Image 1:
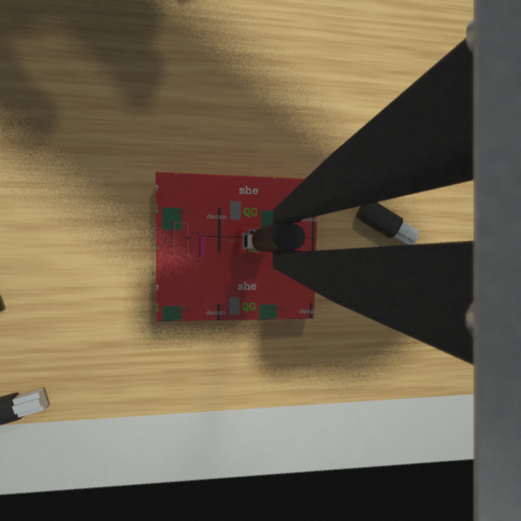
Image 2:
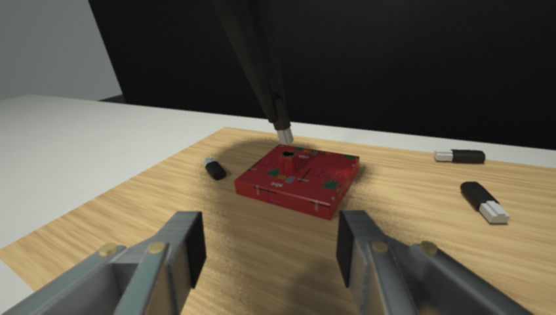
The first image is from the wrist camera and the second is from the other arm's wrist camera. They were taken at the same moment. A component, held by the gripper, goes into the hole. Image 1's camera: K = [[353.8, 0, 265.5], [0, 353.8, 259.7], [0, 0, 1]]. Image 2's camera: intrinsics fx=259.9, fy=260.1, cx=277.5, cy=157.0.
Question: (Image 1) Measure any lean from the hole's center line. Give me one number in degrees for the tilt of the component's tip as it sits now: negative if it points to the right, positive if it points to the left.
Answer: +10°
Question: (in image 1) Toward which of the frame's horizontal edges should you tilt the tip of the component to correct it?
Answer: Toward the top edge
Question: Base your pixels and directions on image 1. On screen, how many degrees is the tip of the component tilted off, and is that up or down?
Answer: 5°, down
